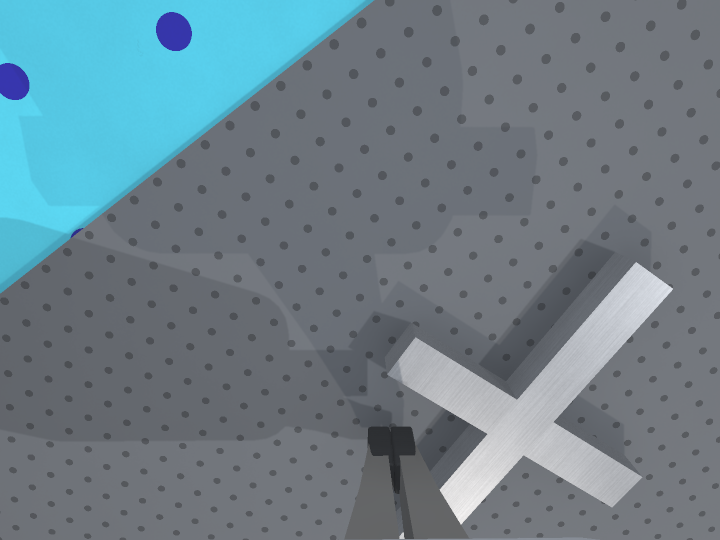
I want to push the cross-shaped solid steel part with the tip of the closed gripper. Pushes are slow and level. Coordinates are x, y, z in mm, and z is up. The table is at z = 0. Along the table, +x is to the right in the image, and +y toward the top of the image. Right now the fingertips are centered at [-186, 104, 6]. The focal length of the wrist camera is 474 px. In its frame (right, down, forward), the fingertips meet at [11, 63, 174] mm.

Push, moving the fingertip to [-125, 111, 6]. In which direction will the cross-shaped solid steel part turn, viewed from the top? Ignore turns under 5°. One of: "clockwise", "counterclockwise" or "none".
counterclockwise

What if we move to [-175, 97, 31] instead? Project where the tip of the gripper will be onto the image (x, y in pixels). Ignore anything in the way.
[429, 508]
